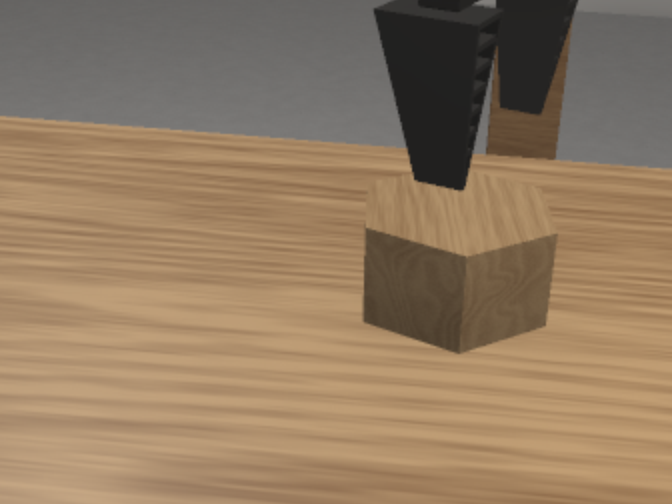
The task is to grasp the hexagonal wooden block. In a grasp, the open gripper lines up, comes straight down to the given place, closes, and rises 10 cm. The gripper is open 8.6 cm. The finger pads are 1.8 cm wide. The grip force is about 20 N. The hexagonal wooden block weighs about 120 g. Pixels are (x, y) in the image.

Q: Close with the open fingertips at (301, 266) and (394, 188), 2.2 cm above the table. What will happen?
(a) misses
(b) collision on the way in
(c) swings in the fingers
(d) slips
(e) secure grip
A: d
